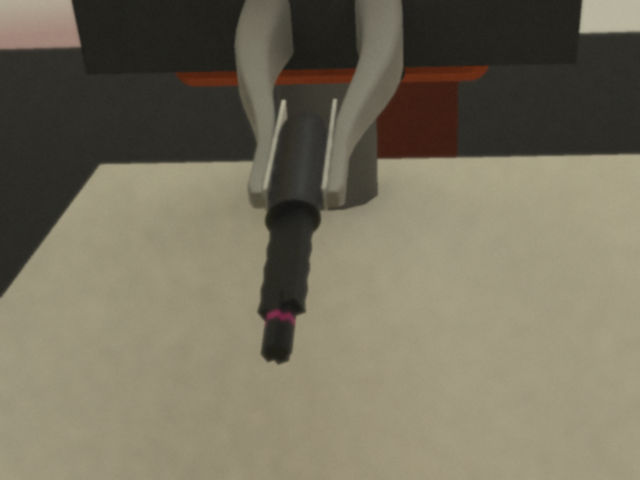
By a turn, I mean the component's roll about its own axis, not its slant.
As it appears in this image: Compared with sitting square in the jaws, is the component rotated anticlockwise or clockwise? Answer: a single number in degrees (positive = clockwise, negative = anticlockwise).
-26

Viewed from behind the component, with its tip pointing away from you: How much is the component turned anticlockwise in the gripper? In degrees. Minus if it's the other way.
-26
